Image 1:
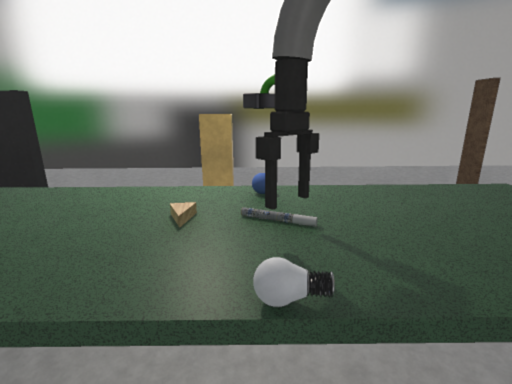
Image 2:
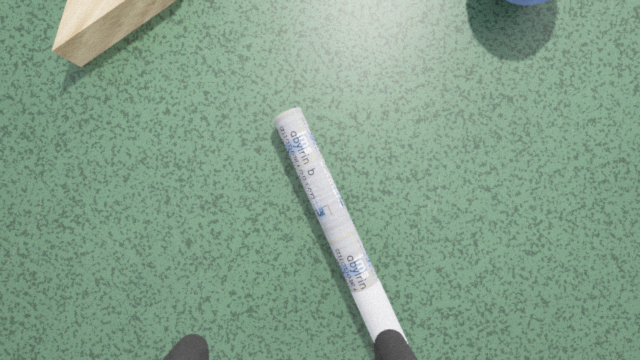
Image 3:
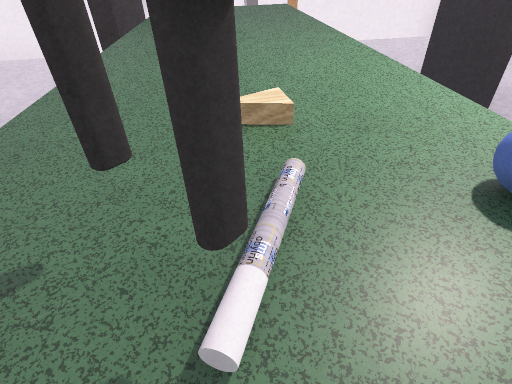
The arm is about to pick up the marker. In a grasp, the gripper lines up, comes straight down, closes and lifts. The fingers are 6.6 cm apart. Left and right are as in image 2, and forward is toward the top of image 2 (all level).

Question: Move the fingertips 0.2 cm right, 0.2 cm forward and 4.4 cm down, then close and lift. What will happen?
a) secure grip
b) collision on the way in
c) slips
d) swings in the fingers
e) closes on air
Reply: b

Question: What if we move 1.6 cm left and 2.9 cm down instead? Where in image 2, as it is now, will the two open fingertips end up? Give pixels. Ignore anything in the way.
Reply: (195, 328) and (331, 325)

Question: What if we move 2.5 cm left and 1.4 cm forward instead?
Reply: (147, 322) and (311, 318)

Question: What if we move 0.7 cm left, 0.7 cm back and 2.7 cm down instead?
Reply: (211, 345) and (348, 341)
